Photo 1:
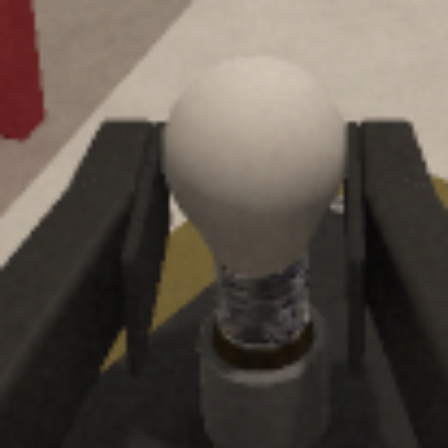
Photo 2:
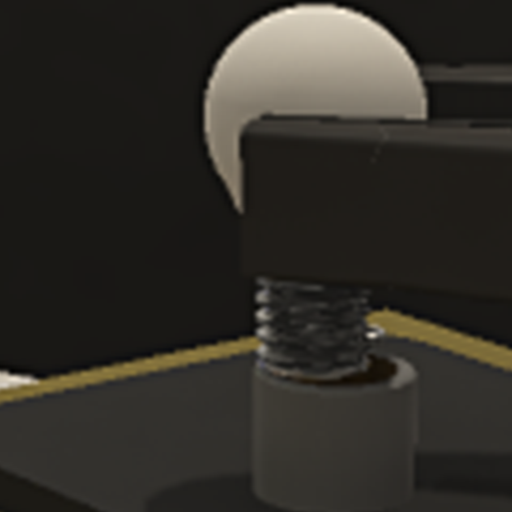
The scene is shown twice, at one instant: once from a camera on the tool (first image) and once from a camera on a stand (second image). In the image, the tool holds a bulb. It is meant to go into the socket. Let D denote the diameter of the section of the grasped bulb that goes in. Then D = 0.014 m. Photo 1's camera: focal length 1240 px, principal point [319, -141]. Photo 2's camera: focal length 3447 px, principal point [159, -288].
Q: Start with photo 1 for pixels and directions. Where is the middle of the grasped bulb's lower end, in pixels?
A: [262, 321]
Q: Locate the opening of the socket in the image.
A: [263, 334]
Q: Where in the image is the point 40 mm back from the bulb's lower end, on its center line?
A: [252, 90]
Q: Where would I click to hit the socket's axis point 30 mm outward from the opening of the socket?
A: [255, 163]
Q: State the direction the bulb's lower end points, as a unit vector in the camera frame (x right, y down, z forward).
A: [0.02, 0.94, 0.34]
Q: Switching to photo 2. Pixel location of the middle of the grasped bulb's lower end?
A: [312, 365]
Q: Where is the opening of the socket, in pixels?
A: [335, 368]
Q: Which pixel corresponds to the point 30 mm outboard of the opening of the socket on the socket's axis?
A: [338, 122]
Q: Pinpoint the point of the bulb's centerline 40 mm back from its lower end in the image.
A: [316, 37]
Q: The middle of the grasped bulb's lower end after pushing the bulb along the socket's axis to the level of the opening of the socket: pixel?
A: [312, 366]
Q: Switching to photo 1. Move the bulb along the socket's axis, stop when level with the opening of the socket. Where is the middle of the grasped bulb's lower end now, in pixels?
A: [263, 322]
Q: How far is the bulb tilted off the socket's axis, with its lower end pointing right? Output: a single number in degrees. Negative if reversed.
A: 0
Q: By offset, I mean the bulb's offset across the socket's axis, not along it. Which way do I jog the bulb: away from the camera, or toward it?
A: toward
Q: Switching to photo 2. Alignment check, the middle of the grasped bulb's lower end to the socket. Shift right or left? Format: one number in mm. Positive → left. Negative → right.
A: -2.7
